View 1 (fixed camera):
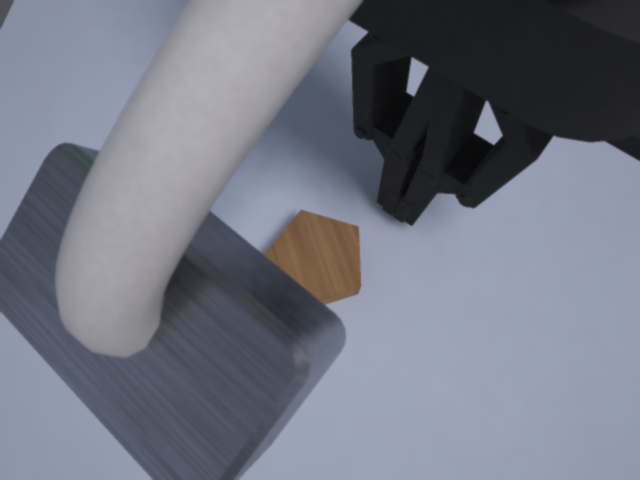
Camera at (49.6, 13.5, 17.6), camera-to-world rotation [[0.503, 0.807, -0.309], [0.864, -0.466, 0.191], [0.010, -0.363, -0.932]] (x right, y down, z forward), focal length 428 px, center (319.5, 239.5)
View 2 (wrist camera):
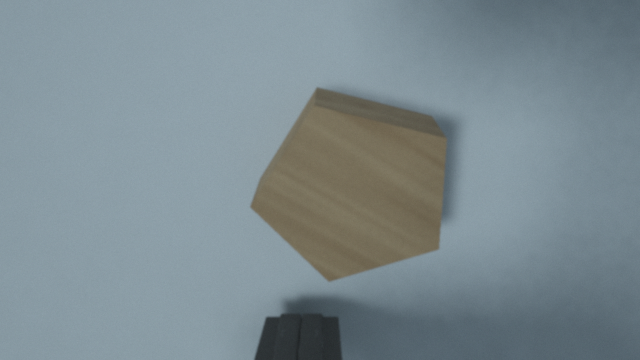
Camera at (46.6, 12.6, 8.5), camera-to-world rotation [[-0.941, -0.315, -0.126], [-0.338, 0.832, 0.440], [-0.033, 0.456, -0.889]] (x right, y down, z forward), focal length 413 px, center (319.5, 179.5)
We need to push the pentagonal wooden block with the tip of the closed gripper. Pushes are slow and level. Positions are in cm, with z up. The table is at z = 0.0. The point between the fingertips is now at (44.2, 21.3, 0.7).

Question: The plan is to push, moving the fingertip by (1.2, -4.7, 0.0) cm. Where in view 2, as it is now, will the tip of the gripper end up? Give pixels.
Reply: (320, 184)

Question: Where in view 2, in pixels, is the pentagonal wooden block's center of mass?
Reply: (353, 186)

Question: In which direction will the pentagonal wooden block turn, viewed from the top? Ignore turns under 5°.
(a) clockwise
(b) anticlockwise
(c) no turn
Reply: a
